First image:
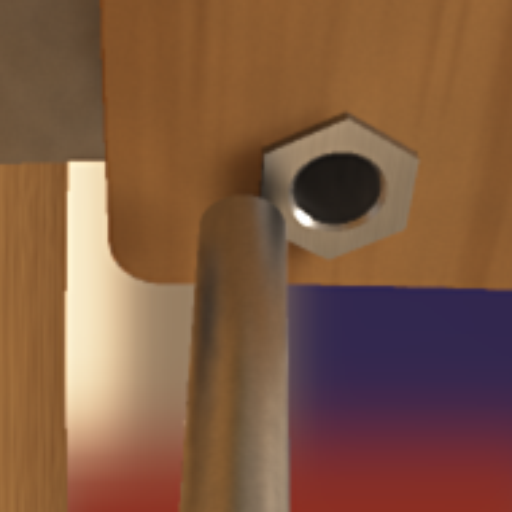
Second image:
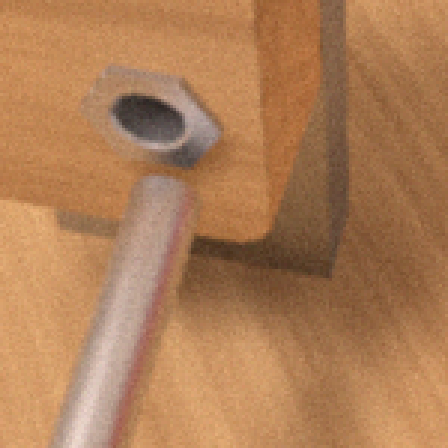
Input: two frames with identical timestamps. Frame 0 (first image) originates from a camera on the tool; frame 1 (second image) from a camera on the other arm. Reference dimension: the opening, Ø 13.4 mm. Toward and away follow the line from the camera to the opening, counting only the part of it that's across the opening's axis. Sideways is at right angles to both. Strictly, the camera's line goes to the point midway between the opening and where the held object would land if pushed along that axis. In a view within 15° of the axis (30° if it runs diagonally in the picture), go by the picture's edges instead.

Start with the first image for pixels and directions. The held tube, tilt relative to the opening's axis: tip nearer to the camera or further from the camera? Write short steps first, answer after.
If it were straight, the held tube would be seen about 38° from end-on
It's seen about 40° from end-on
Its back end leans 40 - 38 = 2° further from the camera, so its tip points nearer to the camera
=> Nearer
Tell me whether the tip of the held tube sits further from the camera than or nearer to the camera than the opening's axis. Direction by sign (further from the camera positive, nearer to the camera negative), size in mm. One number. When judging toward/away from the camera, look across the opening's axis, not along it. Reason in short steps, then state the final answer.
The first image: tip at (242, 228), opening at (337, 192)
The second image: tip at (167, 196), opening at (148, 122)
Let g be the gap along the axis, d the offset away from the first image's camera, and s the offset to the right in the first image
s ≈ -14.8 mm
In the first image it looks 2.3 mm out along the axis: 0.6 g + 0.8 d + 0.06 s = 2.3
In the second image it looks 10.9 mm out along the axis: 0.81 g - 0.32 d - 0.5 s = 10.9
Solving: g = 4.5 mm, d = 0.6 mm
=> 0.6
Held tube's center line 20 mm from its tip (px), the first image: (239, 324)
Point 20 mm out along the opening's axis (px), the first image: (355, 278)
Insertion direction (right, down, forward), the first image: [-0.06, -0.80, 0.60]
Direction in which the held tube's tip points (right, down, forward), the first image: [0.01, -0.83, 0.56]
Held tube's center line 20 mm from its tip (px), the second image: (136, 296)
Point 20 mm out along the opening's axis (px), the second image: (108, 213)
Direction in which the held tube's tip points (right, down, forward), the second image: [0.15, -0.72, 0.68]
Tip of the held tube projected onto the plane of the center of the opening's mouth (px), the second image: (176, 176)
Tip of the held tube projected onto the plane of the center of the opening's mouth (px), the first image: (241, 210)
